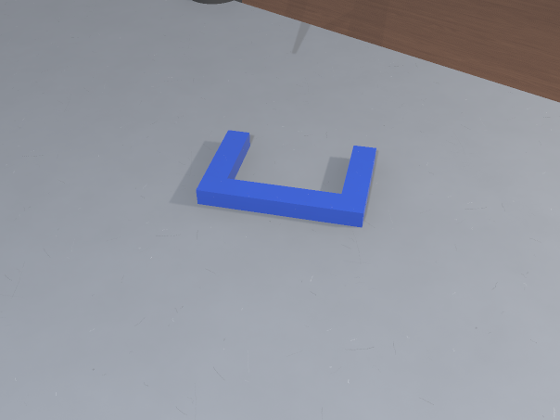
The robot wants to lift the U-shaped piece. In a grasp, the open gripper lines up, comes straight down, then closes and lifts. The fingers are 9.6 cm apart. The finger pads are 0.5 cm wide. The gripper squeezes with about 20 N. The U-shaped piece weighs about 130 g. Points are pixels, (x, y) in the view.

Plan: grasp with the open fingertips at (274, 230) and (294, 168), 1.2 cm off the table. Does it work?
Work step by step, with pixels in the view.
Way in: clear.
The fingers overlap it by 0.6 cm from their tips.
Width at the pads: 2.4 cm
Once gripped, the pads press on it head-on.
Weight: about 130 g
Center of mass: (286, 183), 2.6 cm horizontally from the middle of where it's gripped
The pads can hold that.
Answer: Yes.
